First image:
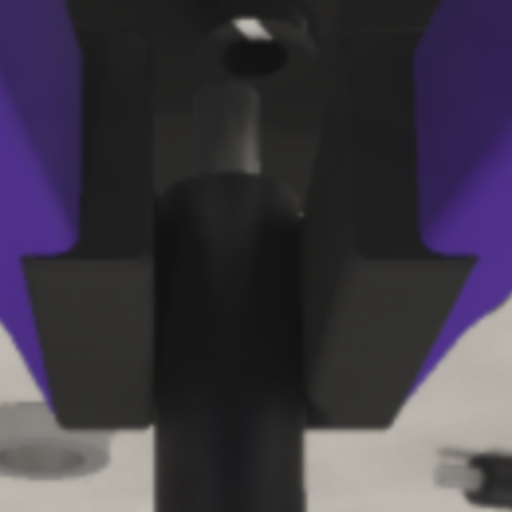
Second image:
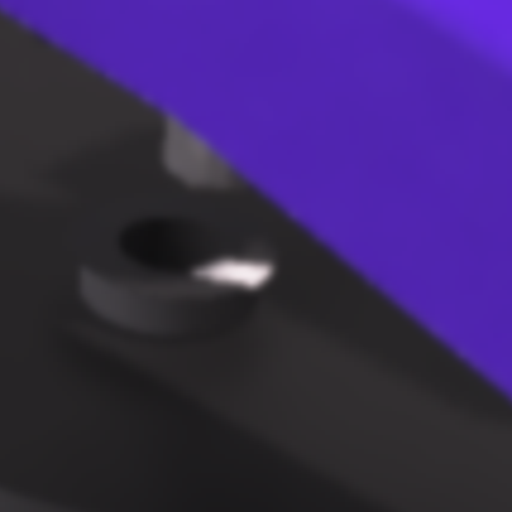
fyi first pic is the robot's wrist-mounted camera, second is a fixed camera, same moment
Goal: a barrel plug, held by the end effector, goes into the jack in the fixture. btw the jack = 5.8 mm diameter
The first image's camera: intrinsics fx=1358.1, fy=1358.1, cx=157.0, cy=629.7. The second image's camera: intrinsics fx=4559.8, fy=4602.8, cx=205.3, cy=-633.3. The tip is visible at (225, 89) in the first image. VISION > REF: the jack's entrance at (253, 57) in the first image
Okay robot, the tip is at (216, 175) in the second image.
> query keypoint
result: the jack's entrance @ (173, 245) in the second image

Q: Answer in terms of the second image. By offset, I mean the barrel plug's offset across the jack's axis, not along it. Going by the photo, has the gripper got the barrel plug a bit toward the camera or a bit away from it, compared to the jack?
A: A bit away from the camera, 1.7 mm.
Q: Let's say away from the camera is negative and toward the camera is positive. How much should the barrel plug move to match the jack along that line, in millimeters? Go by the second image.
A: +1.7 mm
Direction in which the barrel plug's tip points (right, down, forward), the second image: [-0.08, 0.95, 0.31]
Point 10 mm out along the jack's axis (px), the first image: (255, 164)
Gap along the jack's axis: 3.3 mm
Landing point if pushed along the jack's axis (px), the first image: (225, 55)
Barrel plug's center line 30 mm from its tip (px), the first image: (229, 425)
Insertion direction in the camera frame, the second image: [-0.08, 0.95, 0.31]
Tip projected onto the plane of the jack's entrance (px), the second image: (210, 232)
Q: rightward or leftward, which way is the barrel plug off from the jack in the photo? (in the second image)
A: rightward
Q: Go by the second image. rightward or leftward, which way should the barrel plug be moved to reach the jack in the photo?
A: leftward
